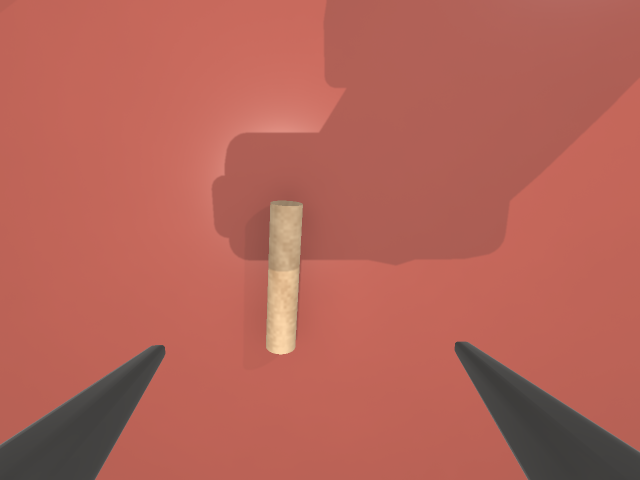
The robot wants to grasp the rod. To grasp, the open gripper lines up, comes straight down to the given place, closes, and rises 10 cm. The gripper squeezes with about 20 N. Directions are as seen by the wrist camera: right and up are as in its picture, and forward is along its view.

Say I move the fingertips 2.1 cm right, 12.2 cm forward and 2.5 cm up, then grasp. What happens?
A finger hits the rod on the way in.

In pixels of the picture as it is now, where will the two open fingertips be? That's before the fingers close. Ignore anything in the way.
(279, 252) and (418, 251)

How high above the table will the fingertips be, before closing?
1.3 cm

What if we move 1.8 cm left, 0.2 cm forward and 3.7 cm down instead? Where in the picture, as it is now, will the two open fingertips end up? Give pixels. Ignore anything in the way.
(110, 469) and (395, 464)

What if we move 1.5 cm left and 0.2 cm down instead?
(114, 357) and (405, 353)
